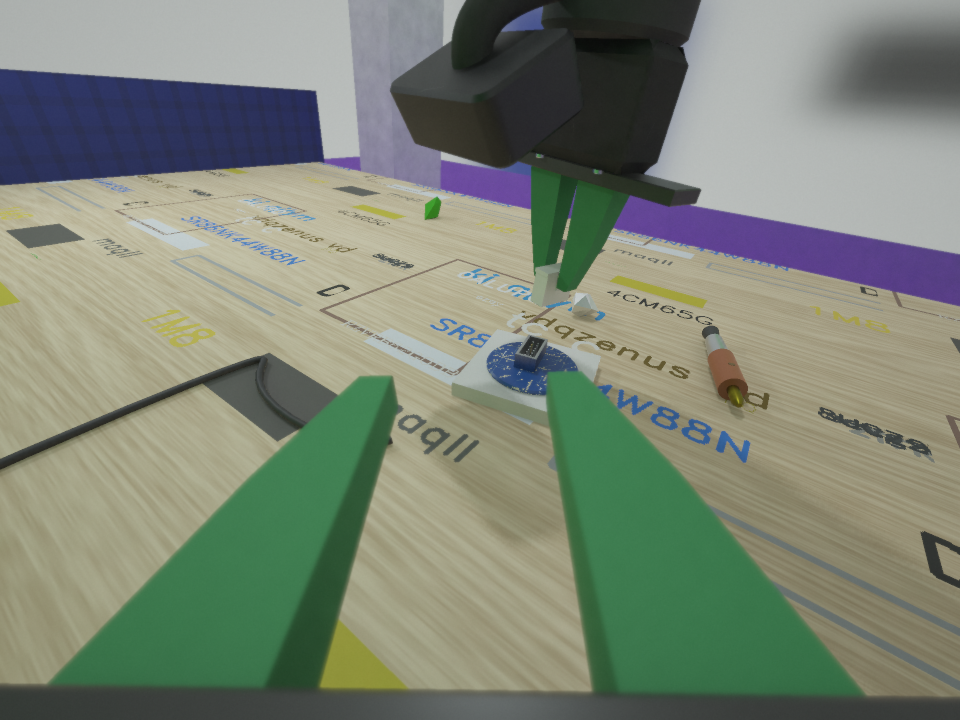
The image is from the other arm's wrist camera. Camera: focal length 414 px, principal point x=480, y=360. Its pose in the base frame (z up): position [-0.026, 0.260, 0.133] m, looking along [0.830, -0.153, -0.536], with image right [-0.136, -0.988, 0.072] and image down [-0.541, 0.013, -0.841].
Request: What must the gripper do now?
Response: Swing the gripped plug's top 3 degrees to the left, pivoting on its leading end. Twist it 29 degrees anticlockwise, as seen from its top. Move the gripped plug 5.0 mm to the left and 12.5 mm nearer to the camera. Then push it straight in.
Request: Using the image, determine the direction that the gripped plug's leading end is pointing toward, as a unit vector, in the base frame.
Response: [0.03, 0.04, -1.00]
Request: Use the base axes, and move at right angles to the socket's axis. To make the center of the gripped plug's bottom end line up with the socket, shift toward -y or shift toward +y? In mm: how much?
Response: +y, 8.8 mm
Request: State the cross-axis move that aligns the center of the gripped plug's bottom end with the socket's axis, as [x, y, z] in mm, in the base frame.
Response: [-10.1, 8.8, 0.0]
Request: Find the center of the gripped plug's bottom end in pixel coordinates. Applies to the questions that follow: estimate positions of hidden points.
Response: x=549, y=300
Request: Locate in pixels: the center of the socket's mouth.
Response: x=532, y=346
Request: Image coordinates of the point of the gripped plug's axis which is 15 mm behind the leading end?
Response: x=555, y=274
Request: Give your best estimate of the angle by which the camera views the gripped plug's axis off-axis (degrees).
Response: 66 degrees
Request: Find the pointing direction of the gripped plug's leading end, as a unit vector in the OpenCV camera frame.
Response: [-0.12, 0.83, 0.55]
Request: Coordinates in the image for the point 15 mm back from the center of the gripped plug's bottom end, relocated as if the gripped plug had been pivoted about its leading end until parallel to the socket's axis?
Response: x=553, y=274
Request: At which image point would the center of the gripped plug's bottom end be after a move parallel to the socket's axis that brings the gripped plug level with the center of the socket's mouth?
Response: x=542, y=337
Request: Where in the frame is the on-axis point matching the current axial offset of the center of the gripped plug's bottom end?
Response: x=538, y=308
